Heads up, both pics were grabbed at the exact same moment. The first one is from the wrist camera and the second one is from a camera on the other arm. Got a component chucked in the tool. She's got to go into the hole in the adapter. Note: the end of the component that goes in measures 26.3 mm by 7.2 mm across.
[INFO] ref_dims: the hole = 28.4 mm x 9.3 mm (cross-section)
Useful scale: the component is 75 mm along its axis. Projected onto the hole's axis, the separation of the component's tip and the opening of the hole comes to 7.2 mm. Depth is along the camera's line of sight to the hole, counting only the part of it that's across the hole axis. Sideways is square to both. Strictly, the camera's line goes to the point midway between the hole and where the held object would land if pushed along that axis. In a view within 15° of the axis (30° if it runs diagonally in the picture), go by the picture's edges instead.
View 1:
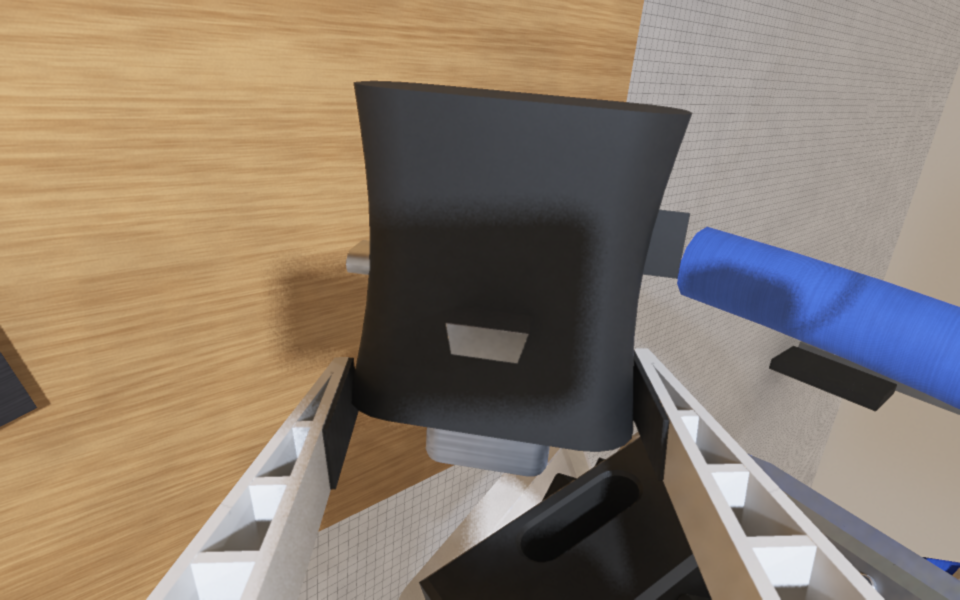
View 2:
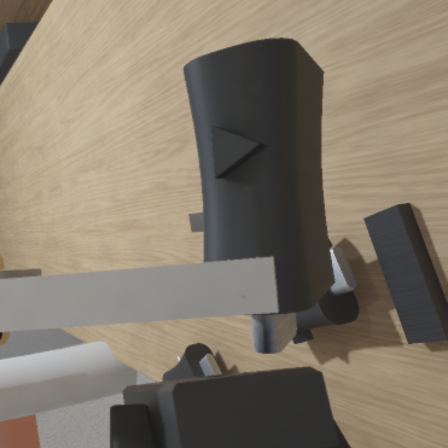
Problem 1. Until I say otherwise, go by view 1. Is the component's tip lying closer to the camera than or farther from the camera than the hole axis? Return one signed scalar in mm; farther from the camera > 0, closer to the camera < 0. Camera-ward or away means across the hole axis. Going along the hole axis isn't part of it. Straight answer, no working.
13.4
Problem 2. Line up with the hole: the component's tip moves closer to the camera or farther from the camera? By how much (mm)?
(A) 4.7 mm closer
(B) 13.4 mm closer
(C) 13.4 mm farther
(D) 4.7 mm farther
B
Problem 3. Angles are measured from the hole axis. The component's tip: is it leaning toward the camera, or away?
toward
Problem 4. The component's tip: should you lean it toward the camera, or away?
away
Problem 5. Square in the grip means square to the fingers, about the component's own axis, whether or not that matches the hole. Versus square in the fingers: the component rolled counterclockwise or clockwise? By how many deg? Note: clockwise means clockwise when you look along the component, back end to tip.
9.6° clockwise
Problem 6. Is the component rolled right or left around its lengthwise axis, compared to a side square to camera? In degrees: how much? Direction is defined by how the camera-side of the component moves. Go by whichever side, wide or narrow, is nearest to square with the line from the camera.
5.4° left
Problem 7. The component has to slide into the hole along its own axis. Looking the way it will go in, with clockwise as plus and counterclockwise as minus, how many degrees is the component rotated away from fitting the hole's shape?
+40.6°
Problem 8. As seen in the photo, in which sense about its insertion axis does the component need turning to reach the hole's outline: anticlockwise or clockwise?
anticlockwise
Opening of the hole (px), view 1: (580, 513)
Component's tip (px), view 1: (485, 460)
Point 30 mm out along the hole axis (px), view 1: (560, 398)
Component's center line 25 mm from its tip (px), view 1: (495, 354)
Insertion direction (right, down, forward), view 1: [0.20, 0.84, 0.50]
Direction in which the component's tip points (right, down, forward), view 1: [-0.08, 0.93, 0.35]
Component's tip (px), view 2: (276, 341)
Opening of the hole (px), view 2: (227, 374)
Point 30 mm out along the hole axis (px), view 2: (205, 264)
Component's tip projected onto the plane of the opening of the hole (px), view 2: (282, 367)
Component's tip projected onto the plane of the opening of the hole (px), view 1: (491, 484)
